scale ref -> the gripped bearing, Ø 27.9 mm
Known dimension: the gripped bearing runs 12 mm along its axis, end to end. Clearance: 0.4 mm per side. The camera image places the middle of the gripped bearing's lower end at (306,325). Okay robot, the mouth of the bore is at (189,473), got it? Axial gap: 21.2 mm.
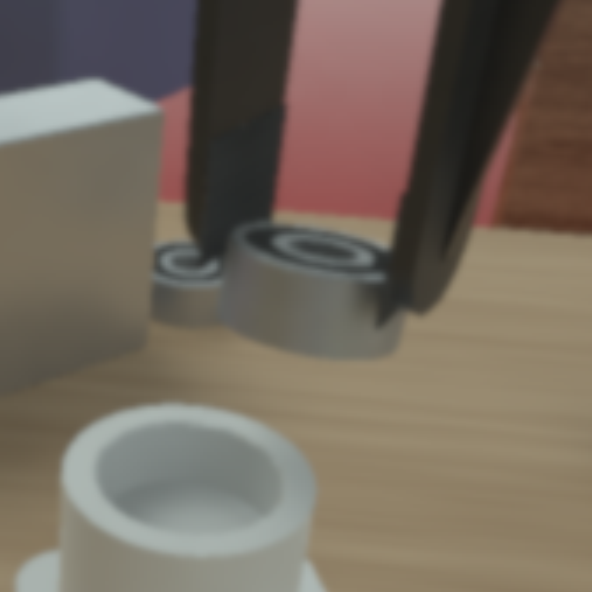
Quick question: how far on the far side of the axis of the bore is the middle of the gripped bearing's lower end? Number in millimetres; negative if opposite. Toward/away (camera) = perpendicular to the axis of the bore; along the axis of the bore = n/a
12.8
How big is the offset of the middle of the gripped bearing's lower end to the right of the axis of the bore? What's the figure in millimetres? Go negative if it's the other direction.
14.8
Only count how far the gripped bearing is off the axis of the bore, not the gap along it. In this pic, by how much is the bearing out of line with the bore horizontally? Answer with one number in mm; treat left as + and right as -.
-14.8 mm
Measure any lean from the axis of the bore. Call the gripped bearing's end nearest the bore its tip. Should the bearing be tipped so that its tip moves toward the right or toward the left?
Its tip should move toward the right.
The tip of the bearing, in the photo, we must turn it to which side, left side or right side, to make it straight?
right
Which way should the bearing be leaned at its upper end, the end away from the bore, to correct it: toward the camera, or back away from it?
Toward the camera
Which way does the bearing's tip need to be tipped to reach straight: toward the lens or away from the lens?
Away from the lens, by 10°.
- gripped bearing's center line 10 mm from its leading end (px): (320,263)
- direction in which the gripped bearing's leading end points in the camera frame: [-0.14, 0.92, 0.37]
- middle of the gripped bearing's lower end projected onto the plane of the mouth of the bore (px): (288,440)
